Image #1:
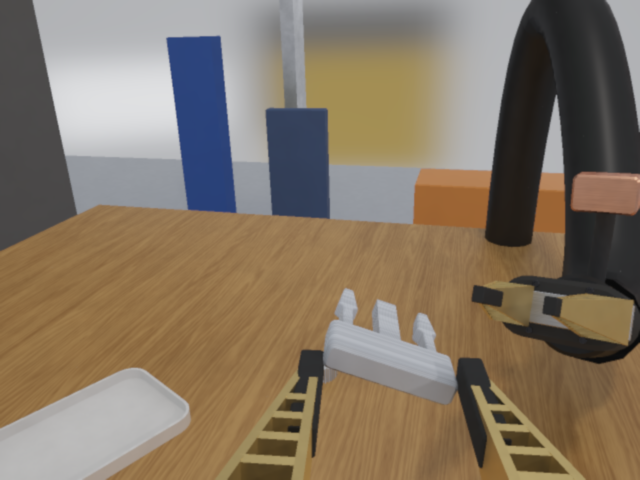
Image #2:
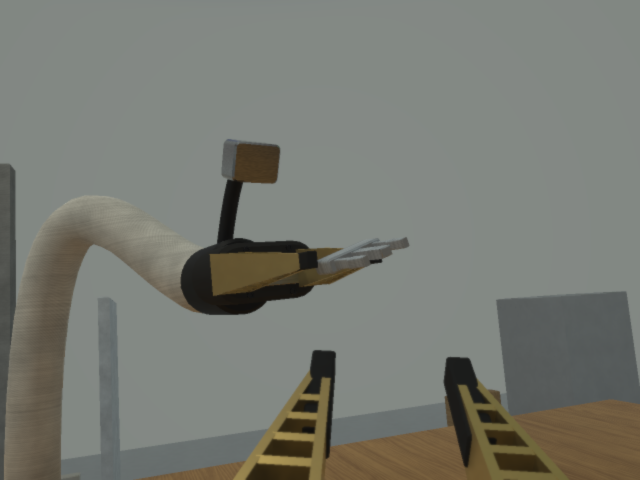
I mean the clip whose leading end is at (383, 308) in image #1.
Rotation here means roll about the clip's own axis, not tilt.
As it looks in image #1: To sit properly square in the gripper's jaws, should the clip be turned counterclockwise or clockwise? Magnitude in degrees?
counterclockwise, 17°
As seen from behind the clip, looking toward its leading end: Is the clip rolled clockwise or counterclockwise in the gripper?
clockwise
